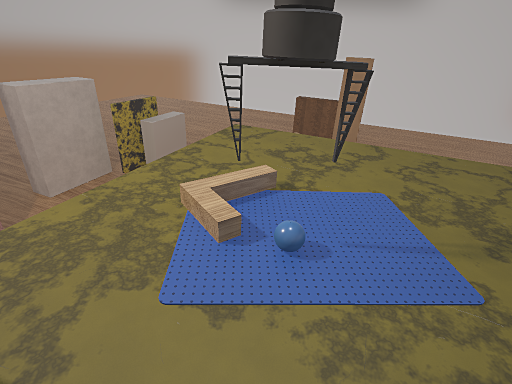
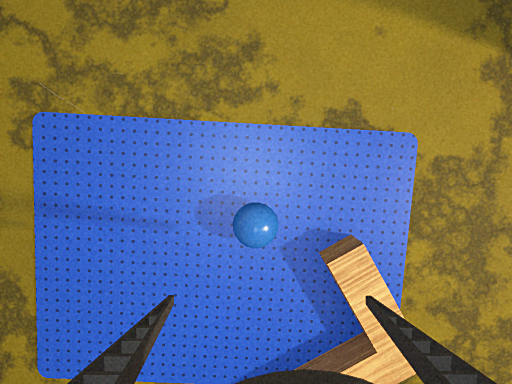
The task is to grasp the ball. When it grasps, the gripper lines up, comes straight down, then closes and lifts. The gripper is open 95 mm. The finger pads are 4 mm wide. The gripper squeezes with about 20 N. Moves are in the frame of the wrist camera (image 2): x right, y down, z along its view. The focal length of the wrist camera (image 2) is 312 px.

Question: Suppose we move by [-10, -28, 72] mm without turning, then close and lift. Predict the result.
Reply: It's held firmly, and lifts cleanly.

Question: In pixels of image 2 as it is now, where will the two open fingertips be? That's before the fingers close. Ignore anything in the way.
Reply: [186, 226] and [317, 227]

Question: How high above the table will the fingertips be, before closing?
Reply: 20 mm
